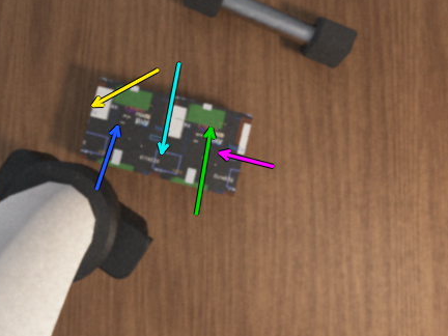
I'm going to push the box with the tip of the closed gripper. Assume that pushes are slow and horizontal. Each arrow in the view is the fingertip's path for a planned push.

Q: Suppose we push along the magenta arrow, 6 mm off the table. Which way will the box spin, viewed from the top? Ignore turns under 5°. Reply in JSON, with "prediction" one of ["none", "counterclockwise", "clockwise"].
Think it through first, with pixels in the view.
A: The push goes from (272, 166) to (220, 153).
In the view, it goes mostly left.
The center of mass is at (165, 137).
The push's line passes through the center of mass.
Pushing left, through the center of mass, slides it with almost no turn.
Answer: {"prediction": "none"}
